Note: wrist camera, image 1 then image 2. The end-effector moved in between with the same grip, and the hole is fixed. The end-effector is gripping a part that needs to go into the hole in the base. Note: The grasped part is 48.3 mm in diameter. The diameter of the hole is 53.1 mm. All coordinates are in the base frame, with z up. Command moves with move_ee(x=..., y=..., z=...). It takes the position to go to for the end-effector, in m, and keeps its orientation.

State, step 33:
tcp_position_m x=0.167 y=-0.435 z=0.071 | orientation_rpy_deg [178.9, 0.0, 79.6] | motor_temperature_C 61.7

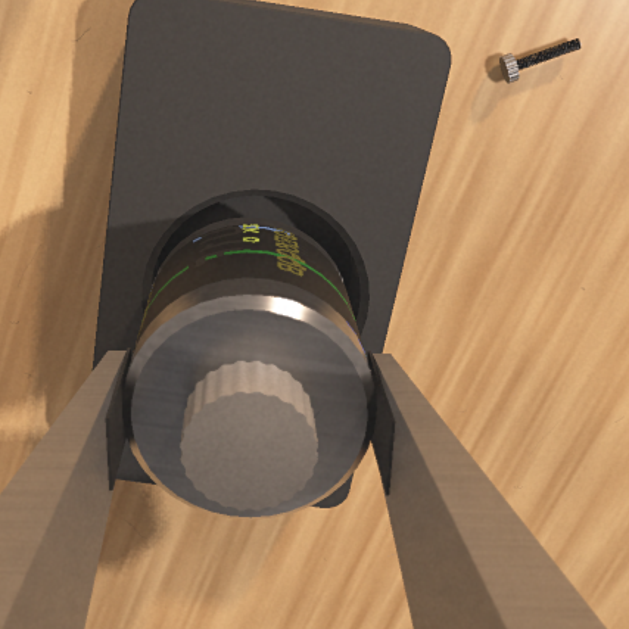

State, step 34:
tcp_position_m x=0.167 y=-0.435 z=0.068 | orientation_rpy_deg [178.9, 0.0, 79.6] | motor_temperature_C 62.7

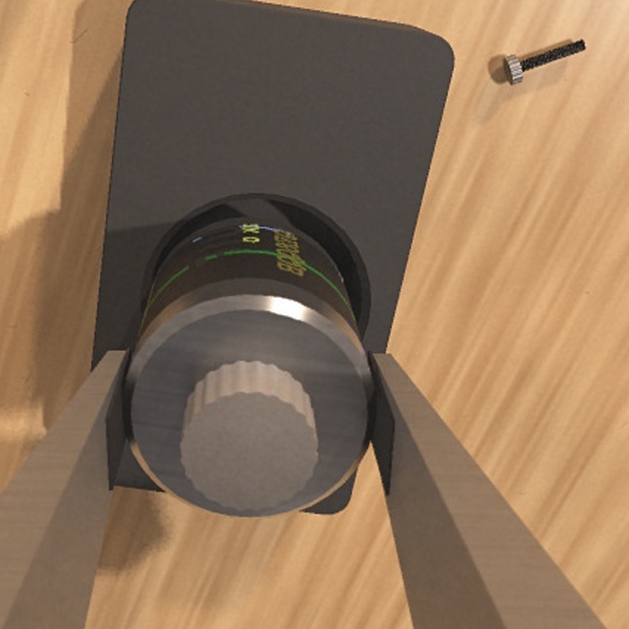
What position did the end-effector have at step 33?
x=0.167 y=-0.435 z=0.071
